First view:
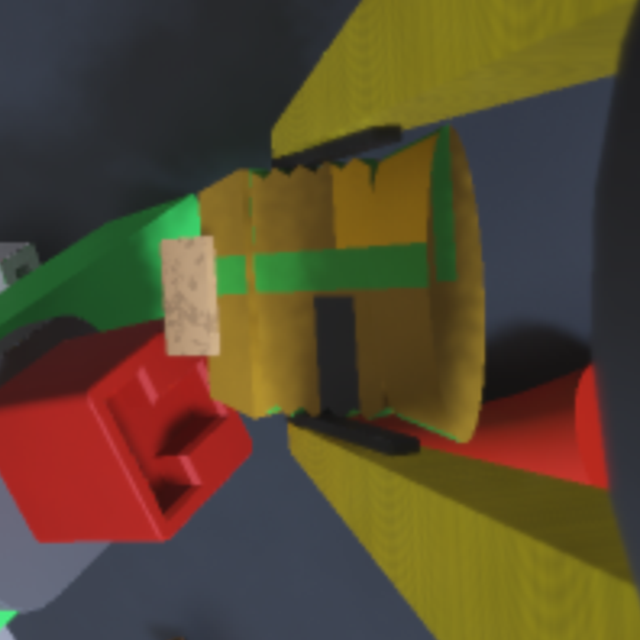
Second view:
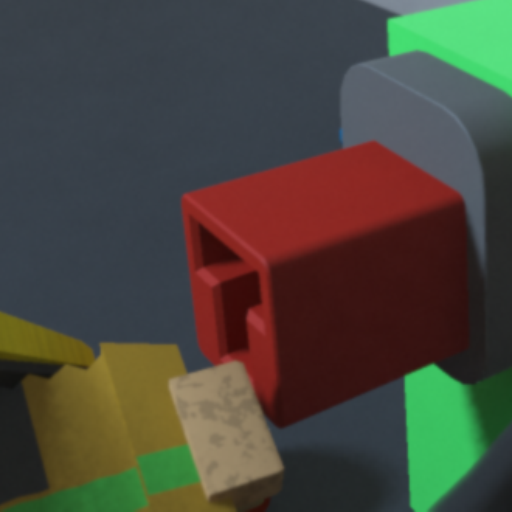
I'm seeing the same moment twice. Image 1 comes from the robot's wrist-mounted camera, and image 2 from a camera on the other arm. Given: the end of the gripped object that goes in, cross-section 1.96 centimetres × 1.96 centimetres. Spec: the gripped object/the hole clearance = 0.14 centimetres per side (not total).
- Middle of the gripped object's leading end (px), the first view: (198, 294)
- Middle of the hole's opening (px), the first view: (177, 422)
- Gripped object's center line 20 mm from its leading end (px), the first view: (292, 290)
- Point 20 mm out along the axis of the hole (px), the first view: (264, 411)
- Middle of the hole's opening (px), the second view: (229, 310)
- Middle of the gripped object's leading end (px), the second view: (259, 449)
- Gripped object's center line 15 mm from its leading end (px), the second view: (153, 483)
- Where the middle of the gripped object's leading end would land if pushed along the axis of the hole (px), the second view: (289, 436)
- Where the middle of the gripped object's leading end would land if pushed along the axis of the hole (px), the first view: (178, 299)
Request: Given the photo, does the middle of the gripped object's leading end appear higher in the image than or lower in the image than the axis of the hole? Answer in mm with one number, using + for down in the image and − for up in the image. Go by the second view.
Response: 21.3
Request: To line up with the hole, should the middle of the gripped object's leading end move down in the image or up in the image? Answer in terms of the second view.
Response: Up
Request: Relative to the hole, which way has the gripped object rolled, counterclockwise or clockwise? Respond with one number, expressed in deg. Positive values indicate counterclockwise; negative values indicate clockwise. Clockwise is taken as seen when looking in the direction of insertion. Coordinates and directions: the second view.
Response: -23.4
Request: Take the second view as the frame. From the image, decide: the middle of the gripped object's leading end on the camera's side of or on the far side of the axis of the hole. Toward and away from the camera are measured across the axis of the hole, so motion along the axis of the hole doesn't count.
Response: Camera's side
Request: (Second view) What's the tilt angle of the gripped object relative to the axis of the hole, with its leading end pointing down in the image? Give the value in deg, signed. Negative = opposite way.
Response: 5.6
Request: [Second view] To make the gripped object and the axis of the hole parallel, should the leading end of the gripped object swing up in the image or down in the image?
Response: Up
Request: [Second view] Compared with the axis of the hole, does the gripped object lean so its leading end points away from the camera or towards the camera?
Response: Towards
